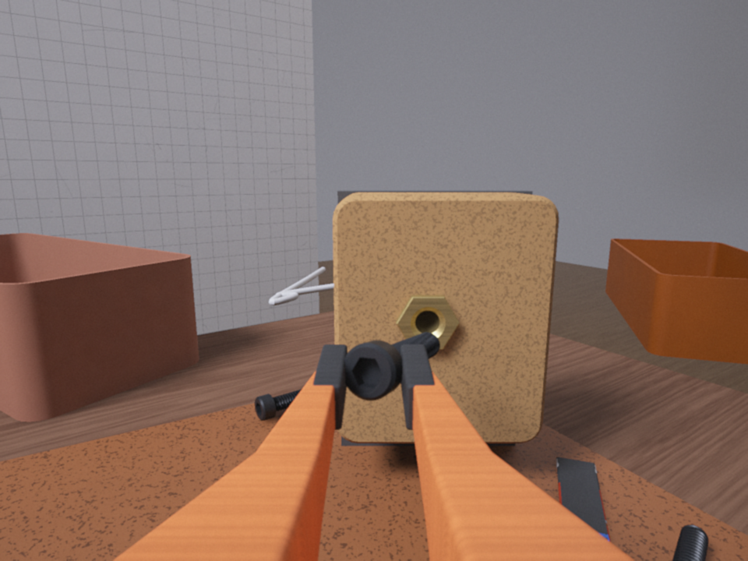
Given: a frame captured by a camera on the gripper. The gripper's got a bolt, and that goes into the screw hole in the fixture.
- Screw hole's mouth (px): [428, 323]
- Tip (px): [428, 344]
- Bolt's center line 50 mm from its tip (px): [368, 371]
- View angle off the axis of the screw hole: 18°
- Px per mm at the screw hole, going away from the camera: 2.7
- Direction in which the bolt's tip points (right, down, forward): [0.36, 0.01, 0.93]
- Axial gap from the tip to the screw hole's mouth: 21.6 mm
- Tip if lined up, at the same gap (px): [435, 344]
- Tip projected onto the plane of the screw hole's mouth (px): [421, 323]

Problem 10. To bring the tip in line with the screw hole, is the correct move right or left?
Right

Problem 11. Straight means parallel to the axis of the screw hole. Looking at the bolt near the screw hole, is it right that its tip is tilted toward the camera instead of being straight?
No

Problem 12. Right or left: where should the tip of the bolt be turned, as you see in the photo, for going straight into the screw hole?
left

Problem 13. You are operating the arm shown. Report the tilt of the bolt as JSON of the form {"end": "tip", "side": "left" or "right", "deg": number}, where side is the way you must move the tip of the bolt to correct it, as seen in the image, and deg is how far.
{"end": "tip", "side": "left", "deg": 16}
